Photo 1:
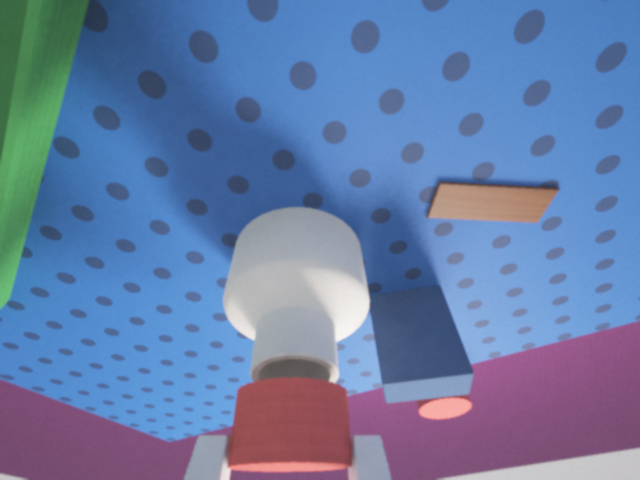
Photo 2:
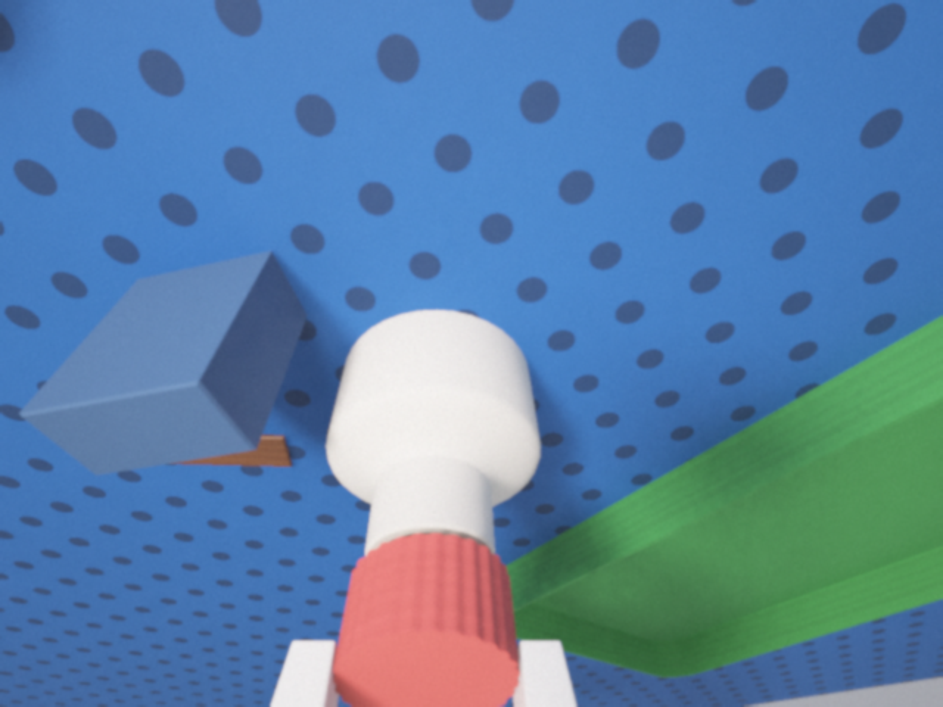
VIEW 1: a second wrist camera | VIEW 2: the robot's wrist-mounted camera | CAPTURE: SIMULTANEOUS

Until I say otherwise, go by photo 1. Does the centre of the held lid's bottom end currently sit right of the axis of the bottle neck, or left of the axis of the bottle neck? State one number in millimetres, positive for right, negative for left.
0
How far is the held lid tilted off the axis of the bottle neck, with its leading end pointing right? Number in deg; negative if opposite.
0
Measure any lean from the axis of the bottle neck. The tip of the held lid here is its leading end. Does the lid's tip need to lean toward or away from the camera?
It needs to lean away from the camera.
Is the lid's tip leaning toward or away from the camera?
It's leaning toward the camera.
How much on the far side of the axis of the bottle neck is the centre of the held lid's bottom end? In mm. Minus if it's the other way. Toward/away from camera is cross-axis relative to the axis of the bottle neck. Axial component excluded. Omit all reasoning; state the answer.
-1
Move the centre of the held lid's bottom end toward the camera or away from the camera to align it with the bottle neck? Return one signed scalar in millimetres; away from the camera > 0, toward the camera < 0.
1
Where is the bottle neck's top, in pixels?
(294,377)
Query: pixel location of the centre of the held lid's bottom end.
(292,392)
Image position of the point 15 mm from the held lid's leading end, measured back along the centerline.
(291,443)
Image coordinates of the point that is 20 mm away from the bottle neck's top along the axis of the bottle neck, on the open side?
(292,438)
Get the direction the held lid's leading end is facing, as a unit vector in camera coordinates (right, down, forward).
[-0.01, -0.79, 0.61]
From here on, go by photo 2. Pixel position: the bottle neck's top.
(430,558)
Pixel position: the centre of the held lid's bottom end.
(431,585)
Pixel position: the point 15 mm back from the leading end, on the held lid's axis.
(428,650)
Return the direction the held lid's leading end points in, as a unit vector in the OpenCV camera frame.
[-0.03, -0.52, 0.85]
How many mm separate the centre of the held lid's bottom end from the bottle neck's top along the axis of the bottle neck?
6 mm
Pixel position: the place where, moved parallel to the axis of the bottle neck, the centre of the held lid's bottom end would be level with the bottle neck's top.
(432,560)
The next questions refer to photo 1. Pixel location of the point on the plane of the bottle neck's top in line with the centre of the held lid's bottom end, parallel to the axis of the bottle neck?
(293,376)
